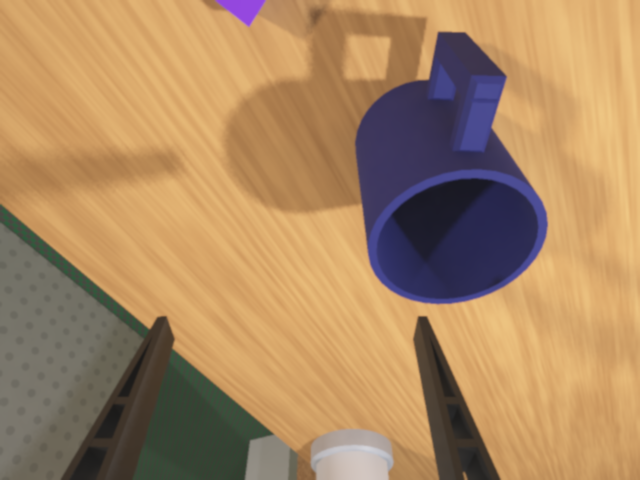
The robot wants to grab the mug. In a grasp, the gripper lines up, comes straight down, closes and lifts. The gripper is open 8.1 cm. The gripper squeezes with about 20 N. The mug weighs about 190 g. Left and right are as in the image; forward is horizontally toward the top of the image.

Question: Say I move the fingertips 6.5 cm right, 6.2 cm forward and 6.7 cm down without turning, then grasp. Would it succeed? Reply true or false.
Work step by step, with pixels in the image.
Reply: Open fingertips: [364, 70] and [591, 69]
Their height above the table: 6.2 cm
Way in: clear.
The fingers overlap it by 1.4 cm from their tips.
Width at the pads: 1.1 cm
Once gripped, the pads press on it head-on.
Weight: about 190 g
Center of mass: [433, 168], 5.3 cm horizontally from the middle of where it's gripped
The pads can hold that.
Answer: true
